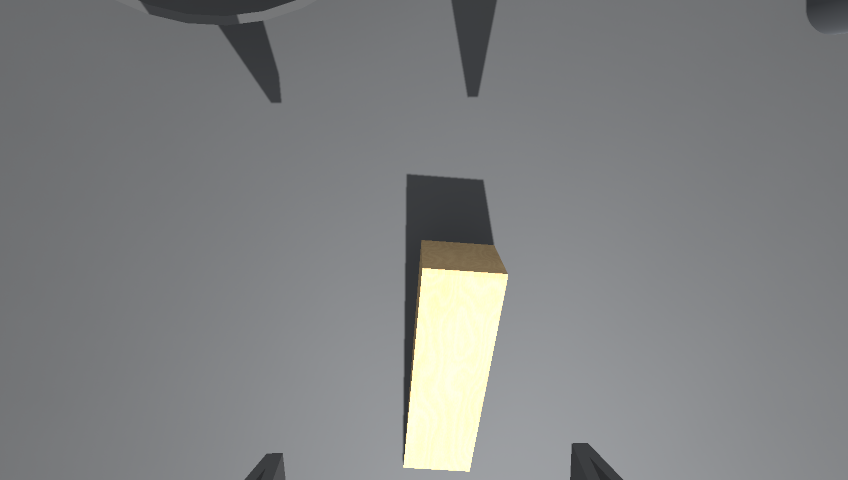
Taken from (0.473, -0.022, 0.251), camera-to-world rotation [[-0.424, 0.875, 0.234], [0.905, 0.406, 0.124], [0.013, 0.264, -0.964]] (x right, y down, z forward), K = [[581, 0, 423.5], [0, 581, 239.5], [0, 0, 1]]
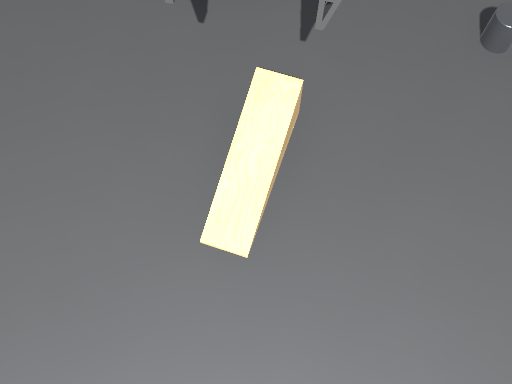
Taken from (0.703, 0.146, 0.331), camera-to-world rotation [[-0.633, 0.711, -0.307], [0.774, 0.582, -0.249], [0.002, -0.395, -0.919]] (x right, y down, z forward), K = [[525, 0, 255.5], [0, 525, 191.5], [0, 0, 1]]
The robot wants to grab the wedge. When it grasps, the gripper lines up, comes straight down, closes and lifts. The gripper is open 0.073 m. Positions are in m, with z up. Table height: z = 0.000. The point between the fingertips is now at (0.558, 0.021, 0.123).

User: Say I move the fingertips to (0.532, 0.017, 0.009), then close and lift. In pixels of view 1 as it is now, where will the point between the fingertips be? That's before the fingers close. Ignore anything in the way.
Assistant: (440, 247)

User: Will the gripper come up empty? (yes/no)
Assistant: no

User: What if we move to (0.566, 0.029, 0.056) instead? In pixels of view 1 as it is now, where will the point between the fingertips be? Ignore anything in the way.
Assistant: (433, 374)

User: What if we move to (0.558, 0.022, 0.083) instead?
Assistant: (427, 387)

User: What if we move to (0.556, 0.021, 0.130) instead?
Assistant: (432, 477)

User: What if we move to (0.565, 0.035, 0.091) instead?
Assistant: (456, 432)

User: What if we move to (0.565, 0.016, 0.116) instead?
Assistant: (400, 461)

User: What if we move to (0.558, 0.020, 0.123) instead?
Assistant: (424, 465)
